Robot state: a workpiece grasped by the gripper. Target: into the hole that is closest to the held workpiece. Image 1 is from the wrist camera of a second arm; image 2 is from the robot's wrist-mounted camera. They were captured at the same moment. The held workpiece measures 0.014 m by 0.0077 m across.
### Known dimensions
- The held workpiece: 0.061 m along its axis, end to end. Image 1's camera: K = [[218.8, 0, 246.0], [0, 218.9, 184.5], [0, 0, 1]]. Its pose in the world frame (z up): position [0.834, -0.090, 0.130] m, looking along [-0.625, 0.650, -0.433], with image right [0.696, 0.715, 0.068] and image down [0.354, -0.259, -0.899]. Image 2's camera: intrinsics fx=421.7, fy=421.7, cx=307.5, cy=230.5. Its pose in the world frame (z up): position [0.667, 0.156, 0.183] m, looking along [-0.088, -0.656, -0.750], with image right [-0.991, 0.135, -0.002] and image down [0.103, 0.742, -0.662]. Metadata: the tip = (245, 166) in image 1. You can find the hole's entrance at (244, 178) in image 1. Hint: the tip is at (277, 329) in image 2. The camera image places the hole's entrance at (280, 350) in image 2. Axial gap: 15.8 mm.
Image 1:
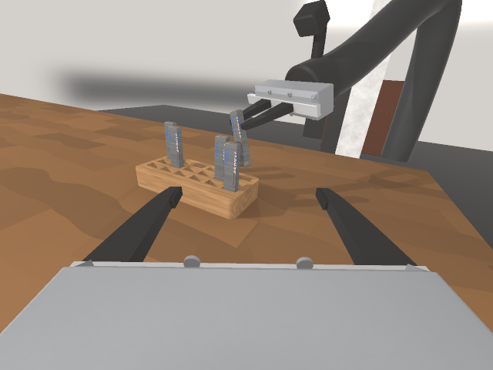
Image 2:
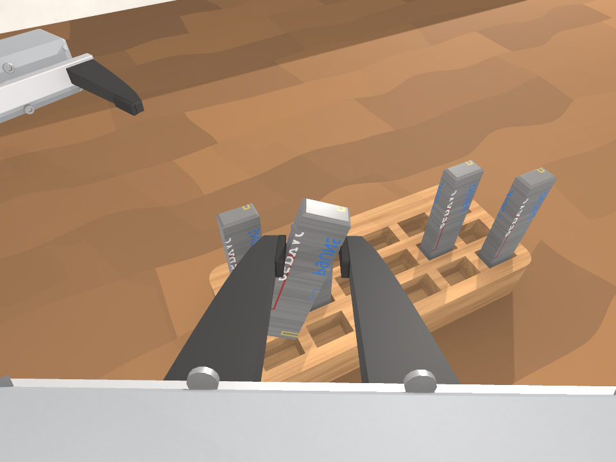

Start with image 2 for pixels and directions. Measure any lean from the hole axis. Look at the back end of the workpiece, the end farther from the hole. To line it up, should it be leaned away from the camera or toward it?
Toward it
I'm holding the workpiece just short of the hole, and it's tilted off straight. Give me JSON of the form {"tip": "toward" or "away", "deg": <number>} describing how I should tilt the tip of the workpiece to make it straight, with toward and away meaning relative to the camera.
{"tip": "away", "deg": 2}
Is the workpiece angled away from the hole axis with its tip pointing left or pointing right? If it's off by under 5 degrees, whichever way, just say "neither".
Left
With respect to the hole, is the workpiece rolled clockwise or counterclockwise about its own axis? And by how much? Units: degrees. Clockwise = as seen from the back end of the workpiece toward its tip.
27 degrees clockwise
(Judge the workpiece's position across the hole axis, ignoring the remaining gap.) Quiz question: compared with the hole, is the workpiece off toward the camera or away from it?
Away from it
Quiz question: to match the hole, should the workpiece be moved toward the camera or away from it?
Toward it
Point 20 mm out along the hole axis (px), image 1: (246, 162)
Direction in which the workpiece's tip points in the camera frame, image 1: [0.17, 0.95, 0.26]
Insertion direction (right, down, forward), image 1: [-0.07, 0.90, 0.43]
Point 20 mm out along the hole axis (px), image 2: (277, 326)
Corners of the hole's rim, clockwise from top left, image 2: (255, 348), (294, 331), (305, 353), (265, 371)
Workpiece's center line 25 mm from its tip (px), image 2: (294, 288)
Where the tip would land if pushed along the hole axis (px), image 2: (279, 348)
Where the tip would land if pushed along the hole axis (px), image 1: (244, 178)
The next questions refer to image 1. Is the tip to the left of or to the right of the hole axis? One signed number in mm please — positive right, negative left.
-1
